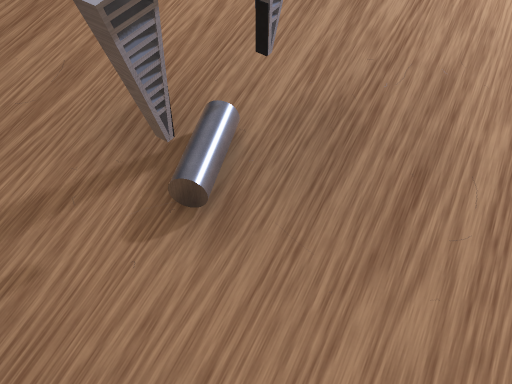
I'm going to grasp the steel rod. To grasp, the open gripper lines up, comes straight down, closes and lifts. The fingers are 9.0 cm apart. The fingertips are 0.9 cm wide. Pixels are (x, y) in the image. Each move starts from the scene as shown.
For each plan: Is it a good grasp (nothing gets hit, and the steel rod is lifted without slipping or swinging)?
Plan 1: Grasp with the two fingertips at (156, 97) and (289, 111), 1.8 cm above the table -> No.
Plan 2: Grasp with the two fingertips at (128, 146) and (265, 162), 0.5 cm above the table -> Yes.
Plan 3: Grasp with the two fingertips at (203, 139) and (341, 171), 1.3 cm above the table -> No.
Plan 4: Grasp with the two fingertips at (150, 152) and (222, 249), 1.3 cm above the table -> No.
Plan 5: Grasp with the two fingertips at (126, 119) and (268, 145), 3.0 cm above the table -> No.
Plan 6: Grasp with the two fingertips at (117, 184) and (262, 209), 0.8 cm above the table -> Yes.
